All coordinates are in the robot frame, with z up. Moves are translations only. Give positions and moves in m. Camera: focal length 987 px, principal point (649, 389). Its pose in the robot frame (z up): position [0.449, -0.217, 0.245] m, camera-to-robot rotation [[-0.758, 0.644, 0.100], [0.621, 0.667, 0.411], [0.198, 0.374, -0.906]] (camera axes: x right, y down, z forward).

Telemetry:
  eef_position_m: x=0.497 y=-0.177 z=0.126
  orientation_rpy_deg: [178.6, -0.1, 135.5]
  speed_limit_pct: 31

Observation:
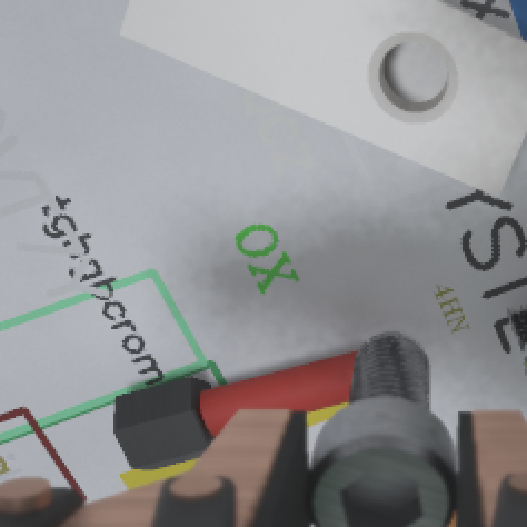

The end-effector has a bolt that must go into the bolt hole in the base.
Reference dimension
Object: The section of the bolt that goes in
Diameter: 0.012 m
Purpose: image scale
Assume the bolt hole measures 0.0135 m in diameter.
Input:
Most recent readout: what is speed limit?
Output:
31%

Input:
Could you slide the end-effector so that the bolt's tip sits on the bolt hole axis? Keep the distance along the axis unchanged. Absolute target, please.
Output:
x=0.467 y=-0.204 z=0.126
